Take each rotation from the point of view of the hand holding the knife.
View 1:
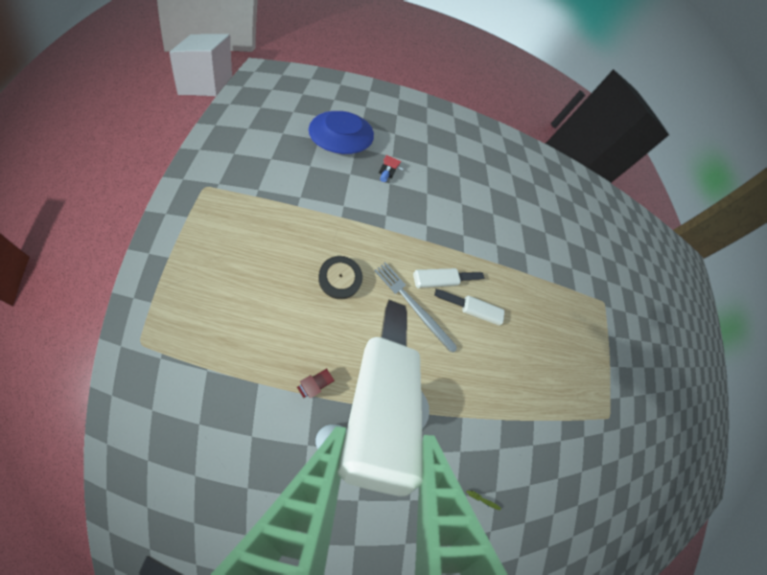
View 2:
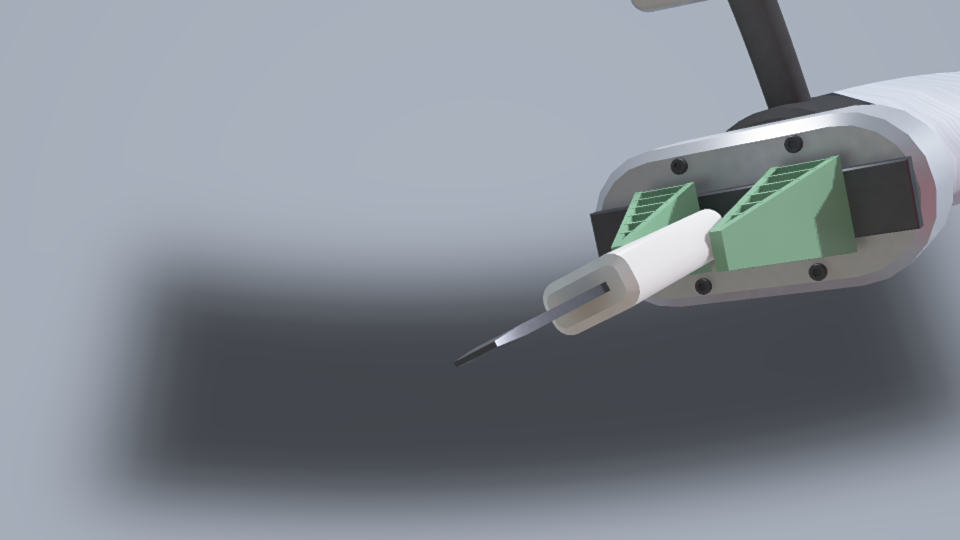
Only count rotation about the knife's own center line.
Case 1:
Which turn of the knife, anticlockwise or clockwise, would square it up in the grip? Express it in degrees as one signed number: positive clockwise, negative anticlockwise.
-18
